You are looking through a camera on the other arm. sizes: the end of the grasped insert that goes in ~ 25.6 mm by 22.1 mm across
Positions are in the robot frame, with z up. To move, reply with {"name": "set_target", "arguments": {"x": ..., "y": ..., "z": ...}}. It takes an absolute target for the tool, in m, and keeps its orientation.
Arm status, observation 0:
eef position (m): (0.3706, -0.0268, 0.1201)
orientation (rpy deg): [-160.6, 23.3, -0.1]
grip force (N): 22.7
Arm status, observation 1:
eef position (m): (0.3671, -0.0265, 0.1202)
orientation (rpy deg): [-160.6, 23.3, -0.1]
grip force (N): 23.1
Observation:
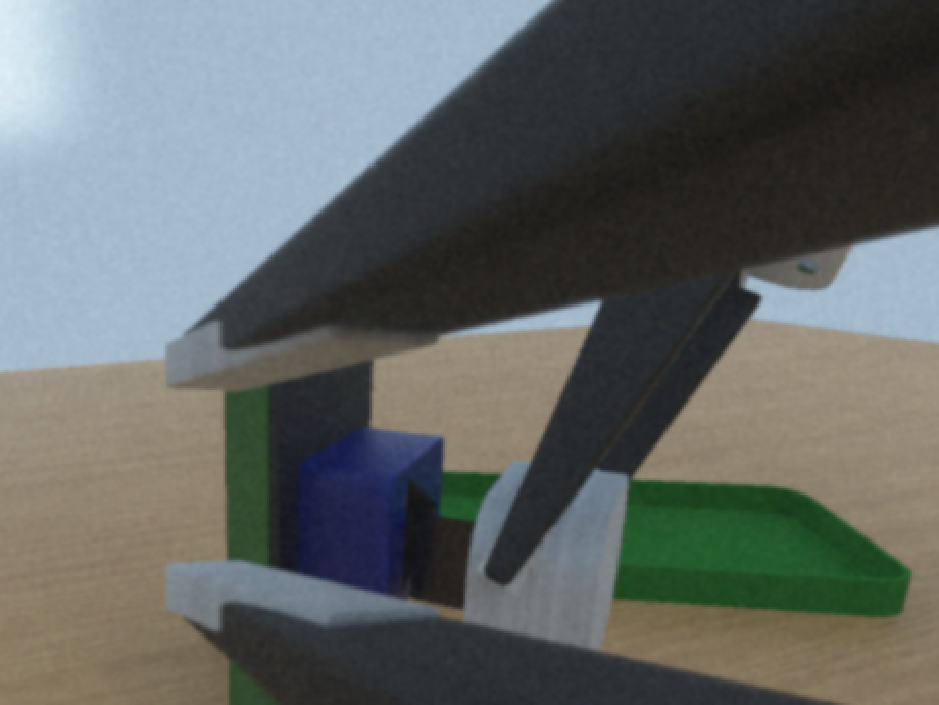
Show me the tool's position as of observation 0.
(0.3706, -0.0268, 0.1201)

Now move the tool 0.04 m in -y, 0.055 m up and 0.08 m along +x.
{"name": "set_target", "arguments": {"x": 0.4471, "y": -0.0665, "z": 0.1752}}

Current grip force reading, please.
23.1 N
